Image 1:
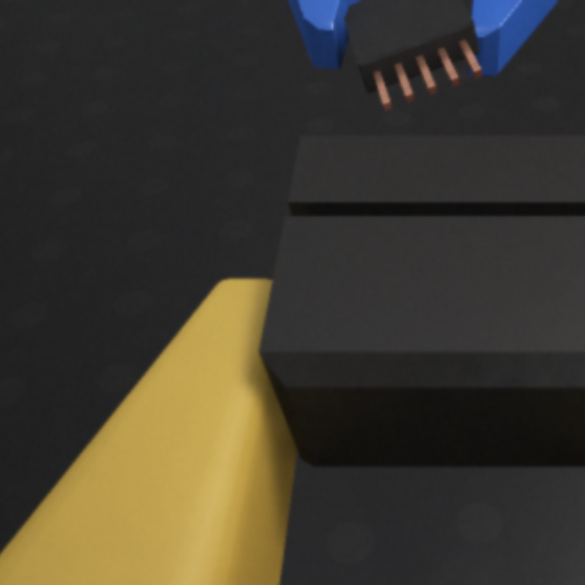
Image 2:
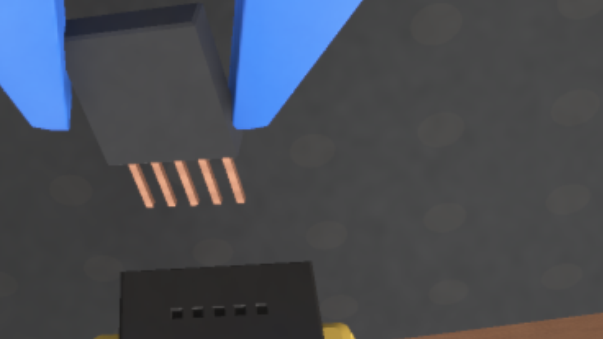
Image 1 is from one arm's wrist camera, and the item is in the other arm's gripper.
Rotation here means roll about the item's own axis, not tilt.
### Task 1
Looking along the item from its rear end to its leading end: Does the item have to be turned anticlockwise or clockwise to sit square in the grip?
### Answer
anticlockwise
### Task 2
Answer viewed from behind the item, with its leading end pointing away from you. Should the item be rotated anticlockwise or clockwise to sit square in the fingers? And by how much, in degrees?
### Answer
anticlockwise, 14°
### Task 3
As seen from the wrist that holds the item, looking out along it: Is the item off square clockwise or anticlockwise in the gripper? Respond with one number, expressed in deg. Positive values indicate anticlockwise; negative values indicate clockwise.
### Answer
-14
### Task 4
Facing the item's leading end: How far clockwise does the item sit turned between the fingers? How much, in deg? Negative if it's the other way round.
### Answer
-14
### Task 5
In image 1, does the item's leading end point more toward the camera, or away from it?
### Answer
toward
